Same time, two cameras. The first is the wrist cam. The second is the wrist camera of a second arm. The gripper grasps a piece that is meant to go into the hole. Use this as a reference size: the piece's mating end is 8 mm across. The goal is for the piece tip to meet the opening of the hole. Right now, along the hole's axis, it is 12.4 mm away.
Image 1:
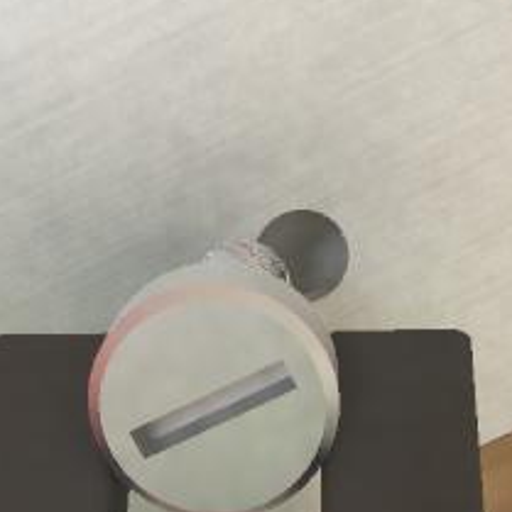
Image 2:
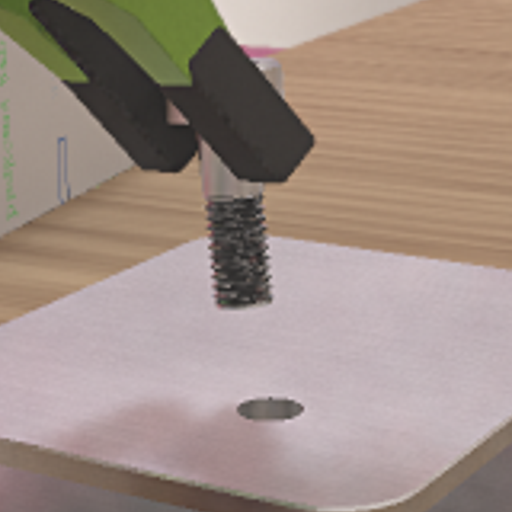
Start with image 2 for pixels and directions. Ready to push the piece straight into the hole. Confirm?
No. Tilt the piece's tail end 4° to the right and 6° toward the viewer, pivoting on its tip. Shift the piece 3 mm to the right and 5 mm toward the viewer. Then push it straight in.
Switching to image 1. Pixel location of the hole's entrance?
(301, 257)
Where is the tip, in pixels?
(242, 286)
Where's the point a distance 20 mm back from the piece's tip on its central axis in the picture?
(225, 357)
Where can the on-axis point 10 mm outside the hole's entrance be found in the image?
(314, 282)
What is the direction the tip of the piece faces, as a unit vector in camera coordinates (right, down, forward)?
[0.01, -0.35, 0.94]
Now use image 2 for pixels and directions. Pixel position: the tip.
(244, 304)
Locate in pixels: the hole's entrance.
(270, 409)
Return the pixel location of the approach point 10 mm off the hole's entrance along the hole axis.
(268, 334)
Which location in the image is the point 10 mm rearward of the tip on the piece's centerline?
(236, 227)
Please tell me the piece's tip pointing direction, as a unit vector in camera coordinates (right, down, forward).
[0.10, 0.98, 0.17]
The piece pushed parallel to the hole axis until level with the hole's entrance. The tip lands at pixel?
(245, 395)
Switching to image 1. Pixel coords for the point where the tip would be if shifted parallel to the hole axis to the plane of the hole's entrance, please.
(233, 253)
